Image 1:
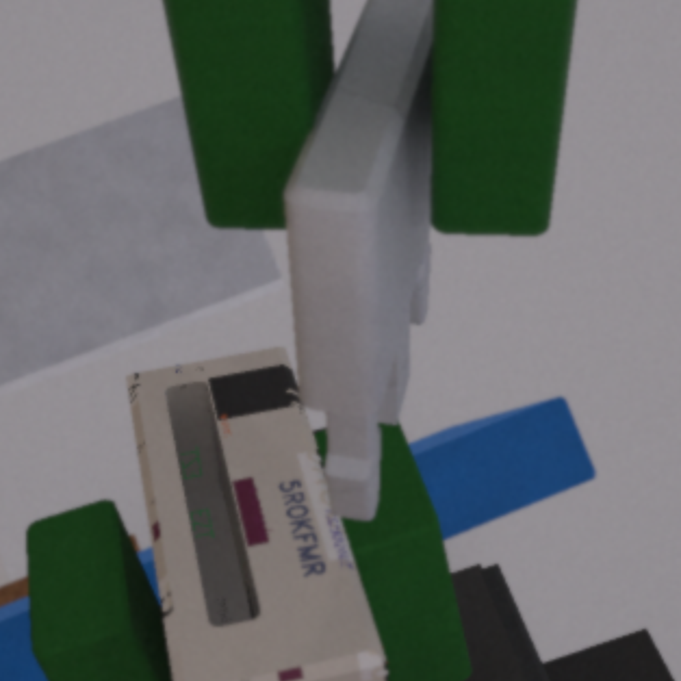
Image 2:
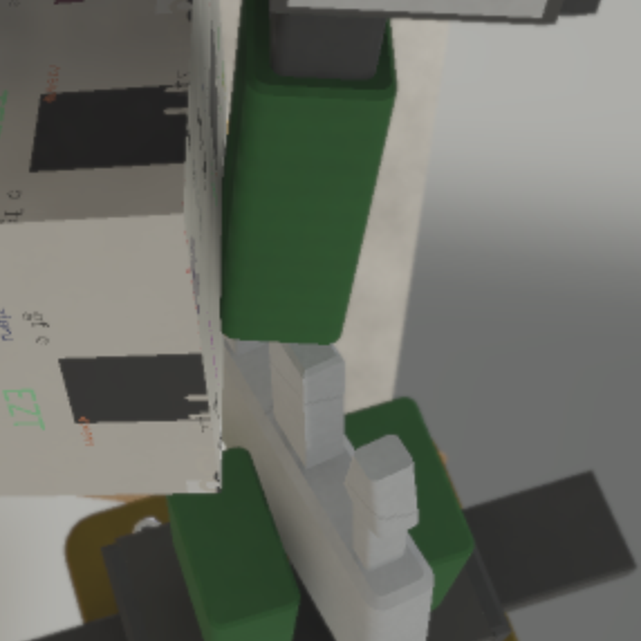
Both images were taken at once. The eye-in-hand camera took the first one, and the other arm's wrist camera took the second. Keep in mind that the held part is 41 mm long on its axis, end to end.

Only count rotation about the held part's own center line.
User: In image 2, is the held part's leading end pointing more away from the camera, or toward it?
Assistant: toward

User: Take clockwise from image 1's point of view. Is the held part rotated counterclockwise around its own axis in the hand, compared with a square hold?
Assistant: no

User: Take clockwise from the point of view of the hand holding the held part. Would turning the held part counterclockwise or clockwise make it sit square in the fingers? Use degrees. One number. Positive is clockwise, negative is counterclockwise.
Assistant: -8

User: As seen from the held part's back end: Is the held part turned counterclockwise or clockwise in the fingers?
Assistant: clockwise
